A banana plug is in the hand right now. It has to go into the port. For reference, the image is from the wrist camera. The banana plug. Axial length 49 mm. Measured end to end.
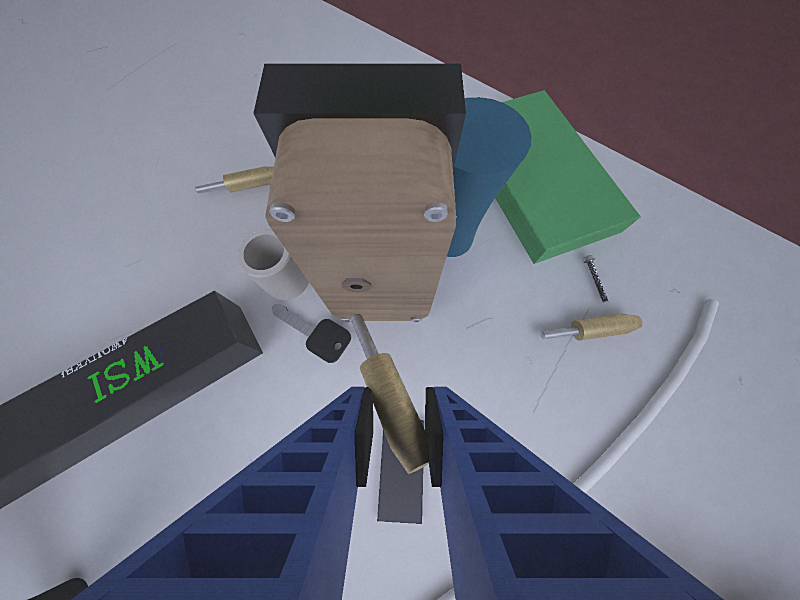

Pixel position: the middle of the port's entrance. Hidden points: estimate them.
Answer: [356, 286]
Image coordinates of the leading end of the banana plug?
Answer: [355, 316]
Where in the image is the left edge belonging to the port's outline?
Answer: [350, 286]
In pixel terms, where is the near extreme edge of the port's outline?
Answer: [356, 284]
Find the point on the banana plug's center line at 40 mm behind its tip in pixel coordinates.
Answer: [405, 433]
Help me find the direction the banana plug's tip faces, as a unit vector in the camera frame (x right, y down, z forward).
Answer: [-0.41, -0.75, 0.53]
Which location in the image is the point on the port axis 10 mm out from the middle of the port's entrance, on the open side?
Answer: [354, 314]
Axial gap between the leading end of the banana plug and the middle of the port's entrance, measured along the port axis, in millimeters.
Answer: 10.5 mm
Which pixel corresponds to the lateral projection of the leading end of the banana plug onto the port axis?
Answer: [354, 315]
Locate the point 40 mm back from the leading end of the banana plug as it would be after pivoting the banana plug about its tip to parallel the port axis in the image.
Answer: [349, 448]
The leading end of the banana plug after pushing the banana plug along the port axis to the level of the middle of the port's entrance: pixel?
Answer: [357, 287]
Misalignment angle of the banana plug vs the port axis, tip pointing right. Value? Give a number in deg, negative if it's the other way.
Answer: -21
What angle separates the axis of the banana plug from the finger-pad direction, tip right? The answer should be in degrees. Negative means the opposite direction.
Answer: -24
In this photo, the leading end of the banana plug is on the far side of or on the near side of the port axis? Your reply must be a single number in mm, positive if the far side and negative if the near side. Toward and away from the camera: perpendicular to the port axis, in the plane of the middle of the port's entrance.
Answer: 0.9
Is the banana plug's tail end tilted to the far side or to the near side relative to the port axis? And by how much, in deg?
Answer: Near side, 19°
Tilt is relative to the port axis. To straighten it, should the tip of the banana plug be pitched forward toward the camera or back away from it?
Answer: The tip should be pitched forward toward the camera.
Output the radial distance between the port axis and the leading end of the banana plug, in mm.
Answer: 0.9 mm
